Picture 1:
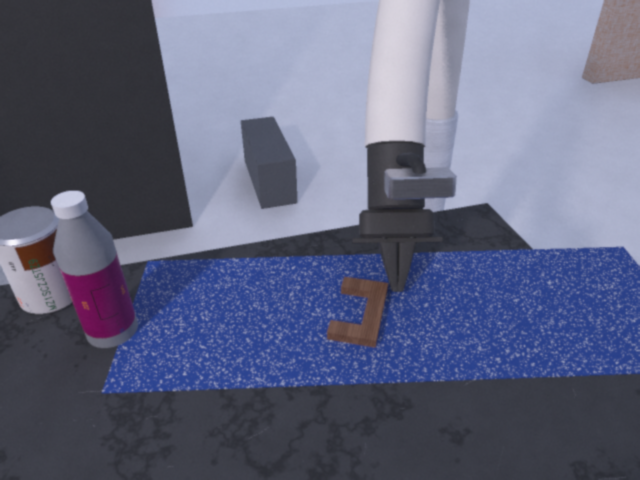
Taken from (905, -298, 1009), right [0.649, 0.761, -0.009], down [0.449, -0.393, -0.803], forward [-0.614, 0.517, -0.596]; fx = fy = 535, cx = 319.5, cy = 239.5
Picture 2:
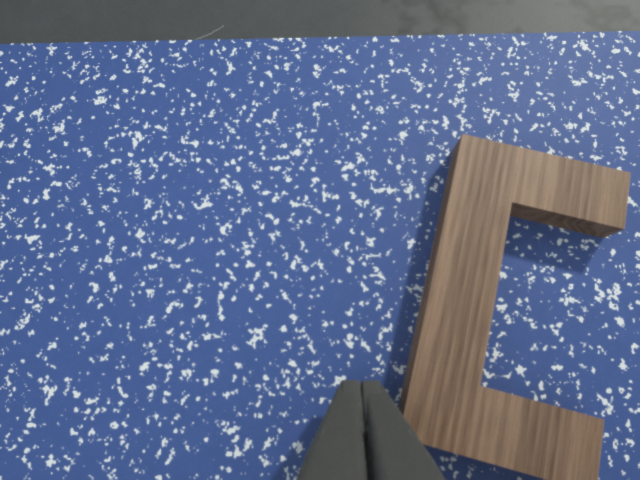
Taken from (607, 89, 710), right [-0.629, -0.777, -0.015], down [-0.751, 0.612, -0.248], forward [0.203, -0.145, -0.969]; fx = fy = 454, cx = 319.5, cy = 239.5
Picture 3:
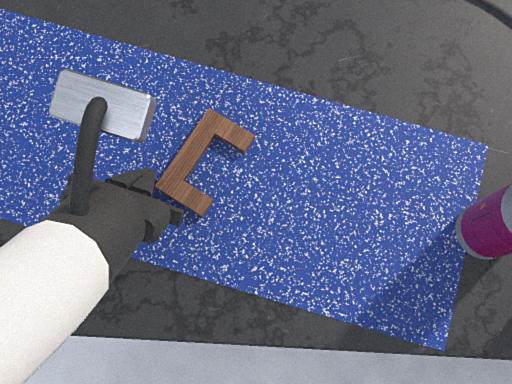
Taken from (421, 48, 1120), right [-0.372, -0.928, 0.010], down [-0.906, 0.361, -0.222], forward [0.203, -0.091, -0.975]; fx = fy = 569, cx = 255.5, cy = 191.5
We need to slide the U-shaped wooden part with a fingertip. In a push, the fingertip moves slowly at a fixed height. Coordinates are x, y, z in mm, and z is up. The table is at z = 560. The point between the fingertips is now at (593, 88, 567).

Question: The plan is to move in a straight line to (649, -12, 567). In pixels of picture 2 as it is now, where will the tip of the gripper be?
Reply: (472, 78)

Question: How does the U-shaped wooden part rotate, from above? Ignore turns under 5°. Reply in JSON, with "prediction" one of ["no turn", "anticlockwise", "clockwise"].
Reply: {"prediction": "no turn"}
